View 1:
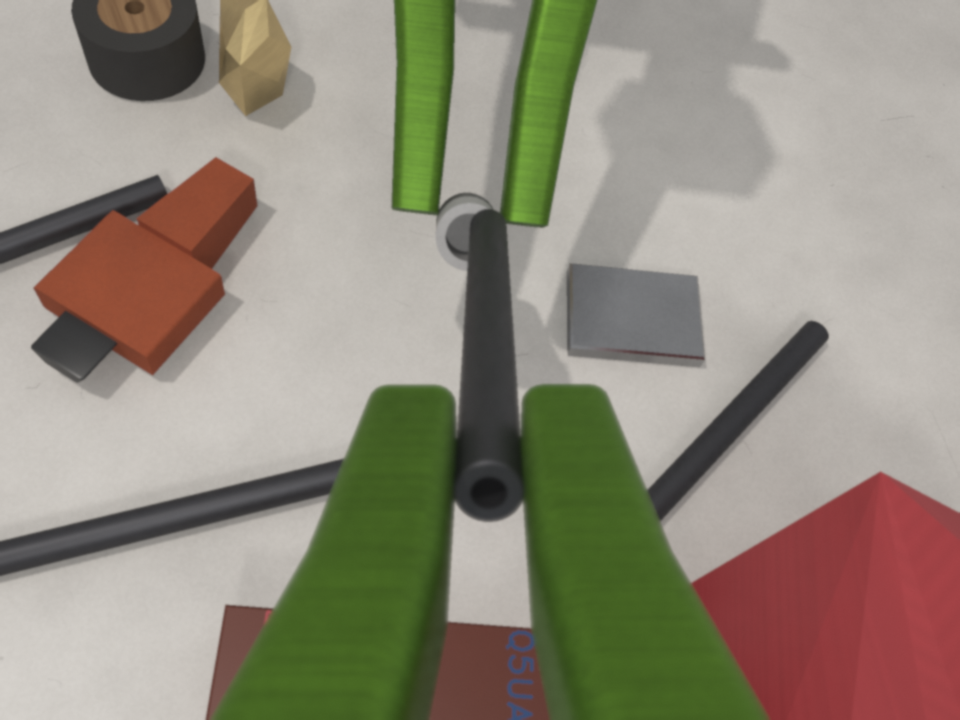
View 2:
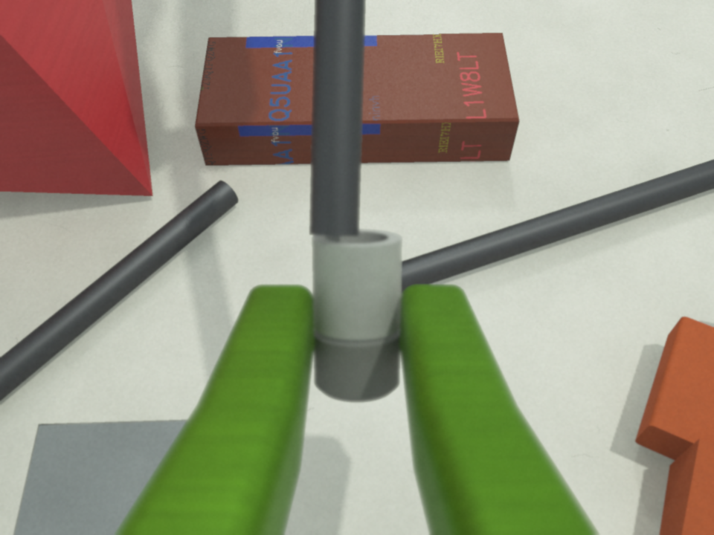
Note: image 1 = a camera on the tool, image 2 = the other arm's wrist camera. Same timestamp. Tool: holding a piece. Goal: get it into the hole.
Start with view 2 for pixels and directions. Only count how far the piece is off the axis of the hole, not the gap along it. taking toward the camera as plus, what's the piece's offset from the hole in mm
+2.5 mm

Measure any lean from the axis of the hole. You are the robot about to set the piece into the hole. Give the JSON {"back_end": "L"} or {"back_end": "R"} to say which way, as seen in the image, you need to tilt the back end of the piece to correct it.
{"back_end": "L"}

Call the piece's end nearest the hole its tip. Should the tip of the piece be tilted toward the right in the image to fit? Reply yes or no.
yes

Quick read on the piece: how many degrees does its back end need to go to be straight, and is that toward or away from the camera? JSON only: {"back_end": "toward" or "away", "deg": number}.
{"back_end": "toward", "deg": 9}

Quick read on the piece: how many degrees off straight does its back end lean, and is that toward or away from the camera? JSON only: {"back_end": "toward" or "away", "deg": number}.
{"back_end": "away", "deg": 9}

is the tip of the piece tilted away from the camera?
no

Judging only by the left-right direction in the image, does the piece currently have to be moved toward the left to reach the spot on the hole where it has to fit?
No
